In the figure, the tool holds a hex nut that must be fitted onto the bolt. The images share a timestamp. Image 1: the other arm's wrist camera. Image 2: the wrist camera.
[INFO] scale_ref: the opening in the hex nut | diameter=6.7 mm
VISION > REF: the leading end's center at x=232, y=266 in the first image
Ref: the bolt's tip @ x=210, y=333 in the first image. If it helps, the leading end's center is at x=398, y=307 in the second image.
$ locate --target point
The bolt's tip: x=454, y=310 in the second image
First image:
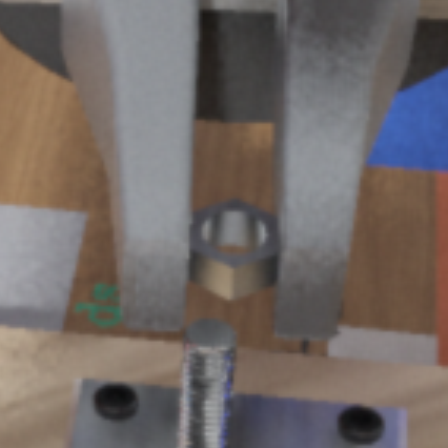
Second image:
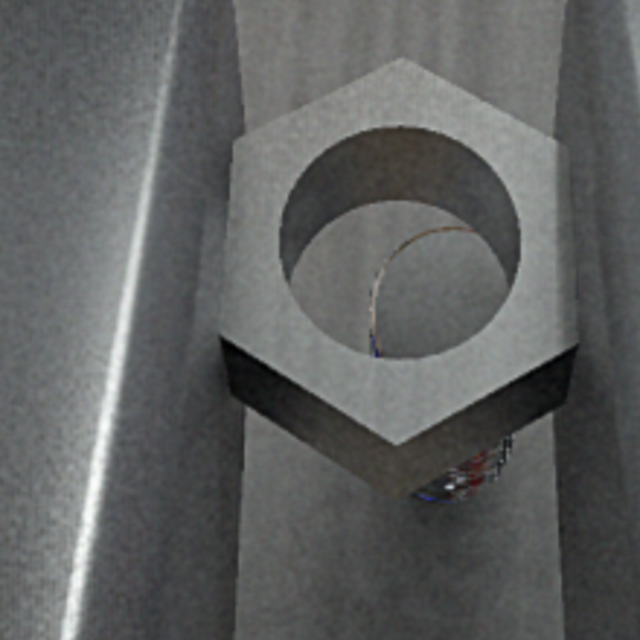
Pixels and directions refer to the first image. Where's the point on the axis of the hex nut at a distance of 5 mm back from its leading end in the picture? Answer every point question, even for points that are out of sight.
x=234, y=233
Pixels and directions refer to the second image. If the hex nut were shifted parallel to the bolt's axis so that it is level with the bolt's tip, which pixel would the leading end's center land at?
x=398, y=369
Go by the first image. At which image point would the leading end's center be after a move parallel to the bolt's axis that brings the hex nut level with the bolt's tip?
x=227, y=323
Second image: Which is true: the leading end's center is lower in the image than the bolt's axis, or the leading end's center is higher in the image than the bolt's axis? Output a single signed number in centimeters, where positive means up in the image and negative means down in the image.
-0.19
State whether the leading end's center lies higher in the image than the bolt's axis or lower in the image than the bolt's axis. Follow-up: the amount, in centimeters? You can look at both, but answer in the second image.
Lower, 0.19 cm
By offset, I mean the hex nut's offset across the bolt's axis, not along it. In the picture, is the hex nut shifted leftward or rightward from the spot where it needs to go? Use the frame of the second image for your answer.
It's shifted leftward.
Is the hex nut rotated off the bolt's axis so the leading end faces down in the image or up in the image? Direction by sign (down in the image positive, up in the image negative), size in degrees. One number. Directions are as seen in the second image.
7
